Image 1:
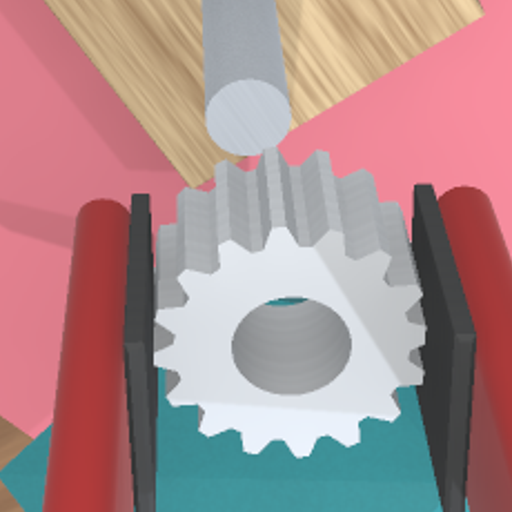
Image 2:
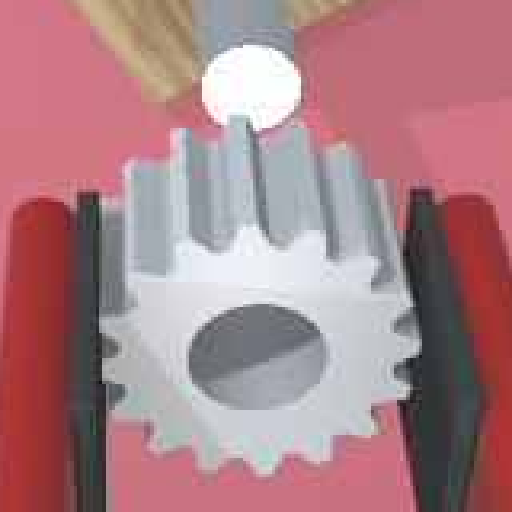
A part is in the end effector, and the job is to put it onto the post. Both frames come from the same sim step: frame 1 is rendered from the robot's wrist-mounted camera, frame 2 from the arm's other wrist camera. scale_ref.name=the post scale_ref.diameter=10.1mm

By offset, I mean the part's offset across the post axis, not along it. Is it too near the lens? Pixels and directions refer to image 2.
Yes

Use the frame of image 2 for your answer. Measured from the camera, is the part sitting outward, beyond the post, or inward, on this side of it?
Inward

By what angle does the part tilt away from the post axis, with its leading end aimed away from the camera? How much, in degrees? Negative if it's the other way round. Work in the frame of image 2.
0.0
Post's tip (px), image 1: x=248, y=118
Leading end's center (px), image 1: x=281, y=260
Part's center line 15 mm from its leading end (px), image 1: x=290, y=344
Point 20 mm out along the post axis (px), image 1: x=255, y=201
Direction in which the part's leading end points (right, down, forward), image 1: [0.06, -0.50, 0.86]
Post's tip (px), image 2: x=251, y=88
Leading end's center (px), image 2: x=246, y=241
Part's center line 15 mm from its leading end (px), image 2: x=257, y=354
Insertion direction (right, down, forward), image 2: [-0.03, -0.73, 0.69]
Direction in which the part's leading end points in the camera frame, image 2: [-0.03, -0.73, 0.69]
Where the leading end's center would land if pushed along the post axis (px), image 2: x=228, y=71
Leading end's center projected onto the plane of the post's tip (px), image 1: x=268, y=133
